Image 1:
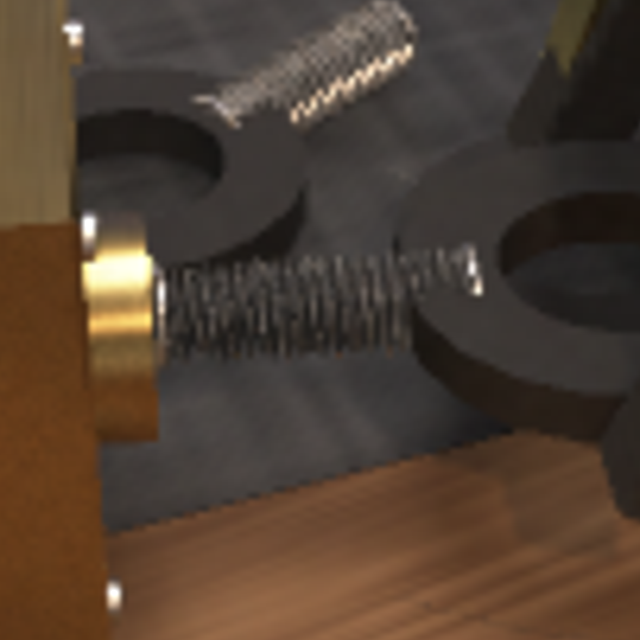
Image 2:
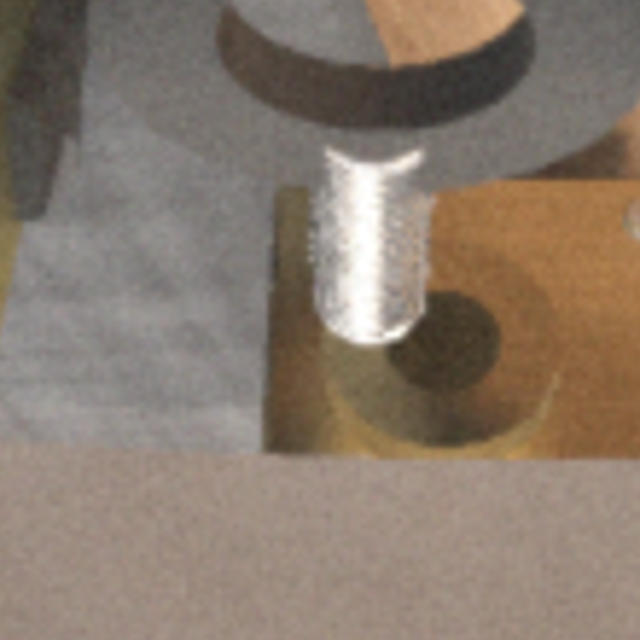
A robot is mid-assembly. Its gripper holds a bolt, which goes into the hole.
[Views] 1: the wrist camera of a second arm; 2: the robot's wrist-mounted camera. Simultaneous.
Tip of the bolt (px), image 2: [369, 296]
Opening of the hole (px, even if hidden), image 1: [150, 327]
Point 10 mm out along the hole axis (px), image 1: [258, 319]
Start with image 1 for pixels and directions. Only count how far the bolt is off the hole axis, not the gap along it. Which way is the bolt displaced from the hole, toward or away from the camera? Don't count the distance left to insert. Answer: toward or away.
away
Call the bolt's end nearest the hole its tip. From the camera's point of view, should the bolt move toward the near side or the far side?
Toward the near side.
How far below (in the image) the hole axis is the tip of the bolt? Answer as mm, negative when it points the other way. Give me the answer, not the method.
-0.8
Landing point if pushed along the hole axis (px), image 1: [147, 319]
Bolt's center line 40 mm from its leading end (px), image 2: [375, 41]
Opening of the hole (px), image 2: [442, 340]
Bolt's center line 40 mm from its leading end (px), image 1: [576, 288]
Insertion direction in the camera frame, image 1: [-1.00, 0.07, -0.01]
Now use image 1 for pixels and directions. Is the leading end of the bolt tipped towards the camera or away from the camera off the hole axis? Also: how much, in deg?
0°
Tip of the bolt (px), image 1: [156, 318]
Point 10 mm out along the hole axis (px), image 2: [447, 289]
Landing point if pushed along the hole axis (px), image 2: [369, 300]
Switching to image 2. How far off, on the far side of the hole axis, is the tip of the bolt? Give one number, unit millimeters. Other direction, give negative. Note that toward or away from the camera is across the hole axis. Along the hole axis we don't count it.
3.7
